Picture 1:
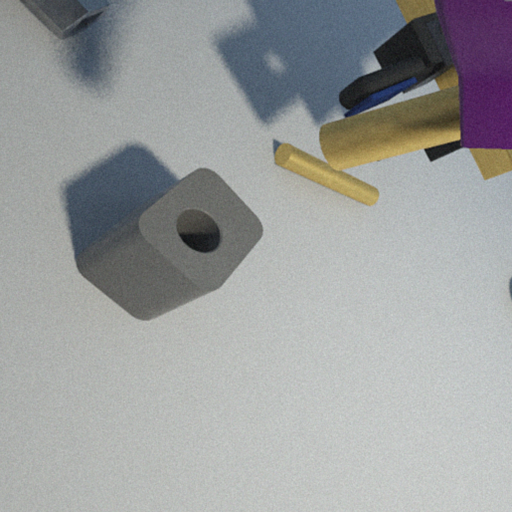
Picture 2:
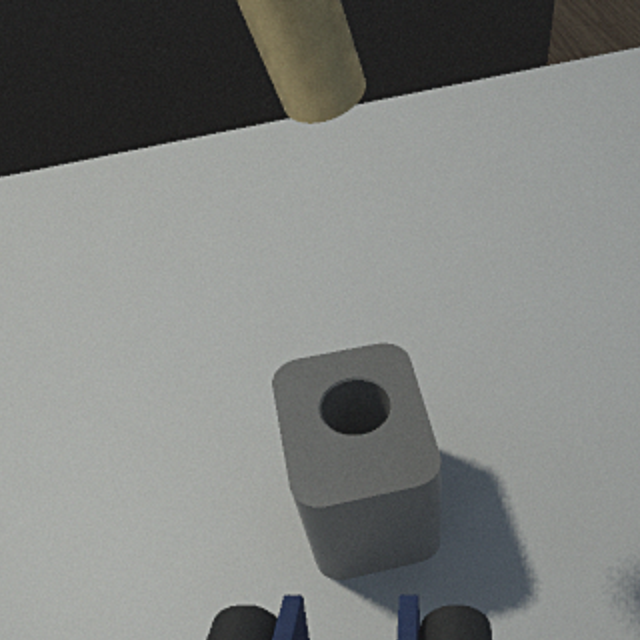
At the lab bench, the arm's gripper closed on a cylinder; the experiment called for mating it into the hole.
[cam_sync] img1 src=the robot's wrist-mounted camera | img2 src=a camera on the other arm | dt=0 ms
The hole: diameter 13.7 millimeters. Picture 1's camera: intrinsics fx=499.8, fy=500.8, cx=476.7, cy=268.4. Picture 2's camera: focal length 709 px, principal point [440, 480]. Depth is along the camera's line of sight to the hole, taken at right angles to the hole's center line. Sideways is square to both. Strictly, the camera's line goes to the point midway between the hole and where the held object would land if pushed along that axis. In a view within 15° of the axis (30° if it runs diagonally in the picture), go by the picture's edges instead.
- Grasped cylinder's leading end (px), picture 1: [333, 147]
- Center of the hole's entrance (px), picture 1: [200, 230]
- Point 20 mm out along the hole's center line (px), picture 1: [244, 205]
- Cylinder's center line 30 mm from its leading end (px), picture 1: [450, 115]
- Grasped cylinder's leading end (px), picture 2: [324, 94]
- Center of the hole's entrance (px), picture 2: [355, 405]
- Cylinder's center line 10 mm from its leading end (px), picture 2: [295, 15]
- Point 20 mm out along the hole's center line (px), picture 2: [343, 333]
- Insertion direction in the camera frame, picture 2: [0.00, 0.53, 0.85]
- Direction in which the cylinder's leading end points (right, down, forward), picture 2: [0.20, 0.45, 0.87]
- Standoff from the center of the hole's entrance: 58.5 mm
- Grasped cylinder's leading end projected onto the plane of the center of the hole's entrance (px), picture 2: [365, 384]
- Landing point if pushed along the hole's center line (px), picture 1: [183, 231]
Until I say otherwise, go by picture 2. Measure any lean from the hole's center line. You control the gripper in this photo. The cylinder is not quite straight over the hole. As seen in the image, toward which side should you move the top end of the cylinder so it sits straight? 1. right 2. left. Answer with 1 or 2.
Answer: 1
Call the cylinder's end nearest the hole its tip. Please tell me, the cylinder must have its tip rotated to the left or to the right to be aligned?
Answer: To the left.
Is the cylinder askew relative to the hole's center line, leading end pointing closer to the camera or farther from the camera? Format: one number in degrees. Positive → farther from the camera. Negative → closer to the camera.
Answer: 2.7
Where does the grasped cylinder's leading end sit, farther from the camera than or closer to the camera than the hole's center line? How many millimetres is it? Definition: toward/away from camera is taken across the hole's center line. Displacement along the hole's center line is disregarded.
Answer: Farther, 4.9 mm
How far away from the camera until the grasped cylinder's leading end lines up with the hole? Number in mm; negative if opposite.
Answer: -4.9
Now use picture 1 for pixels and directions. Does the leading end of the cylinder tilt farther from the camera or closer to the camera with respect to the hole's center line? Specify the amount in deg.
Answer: Closer, 4.3 deg
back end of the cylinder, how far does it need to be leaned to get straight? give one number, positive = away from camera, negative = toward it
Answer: -4.3°
